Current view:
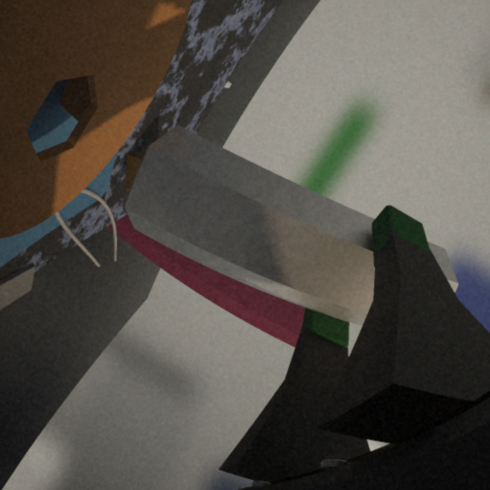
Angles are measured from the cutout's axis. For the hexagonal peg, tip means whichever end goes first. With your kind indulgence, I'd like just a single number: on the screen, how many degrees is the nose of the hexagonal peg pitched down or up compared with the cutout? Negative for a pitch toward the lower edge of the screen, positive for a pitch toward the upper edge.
-8°
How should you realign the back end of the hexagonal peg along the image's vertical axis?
Tilt it down
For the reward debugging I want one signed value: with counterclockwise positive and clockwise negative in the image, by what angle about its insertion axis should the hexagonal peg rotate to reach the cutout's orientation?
-4°
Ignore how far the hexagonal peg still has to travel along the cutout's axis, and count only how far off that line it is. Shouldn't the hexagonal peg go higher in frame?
No
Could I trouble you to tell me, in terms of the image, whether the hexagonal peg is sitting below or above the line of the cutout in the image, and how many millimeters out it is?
Above, 5 mm
